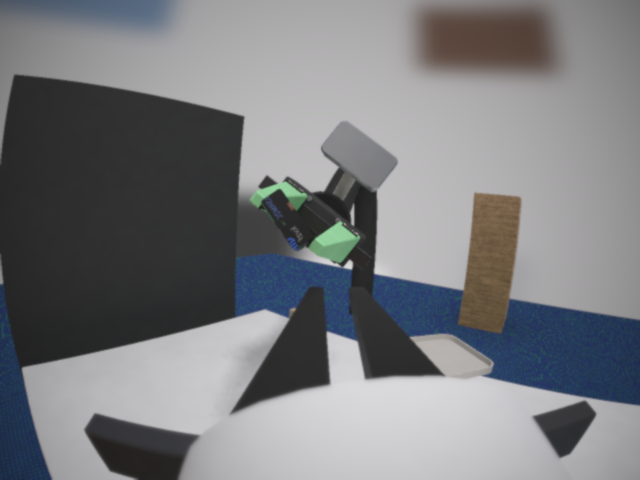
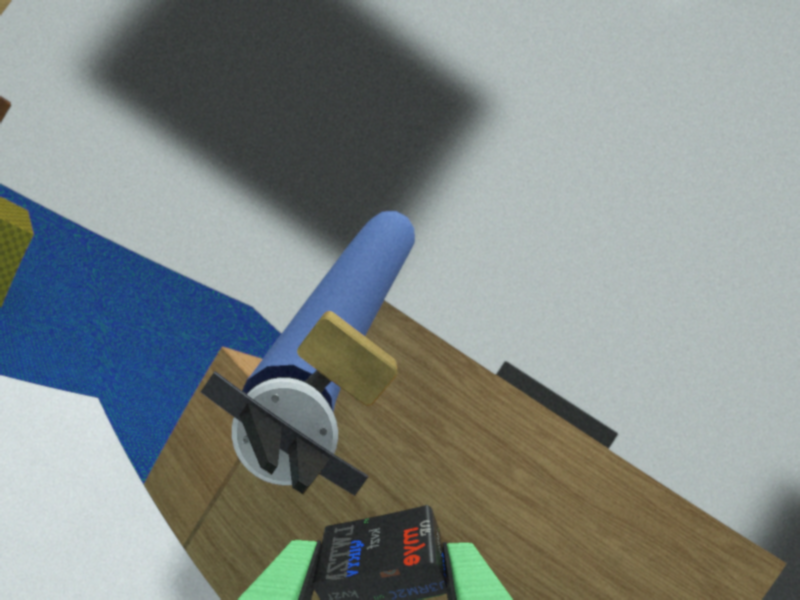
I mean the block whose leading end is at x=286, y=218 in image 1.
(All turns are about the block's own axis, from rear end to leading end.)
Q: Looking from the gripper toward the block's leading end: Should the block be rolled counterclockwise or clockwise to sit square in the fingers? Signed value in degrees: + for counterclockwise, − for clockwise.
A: -16.6

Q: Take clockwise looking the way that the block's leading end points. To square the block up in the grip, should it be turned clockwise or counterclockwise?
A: clockwise

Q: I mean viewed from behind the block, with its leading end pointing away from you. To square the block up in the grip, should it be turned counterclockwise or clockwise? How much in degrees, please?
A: clockwise, 16.6 deg

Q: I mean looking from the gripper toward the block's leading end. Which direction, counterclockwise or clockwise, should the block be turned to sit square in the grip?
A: clockwise
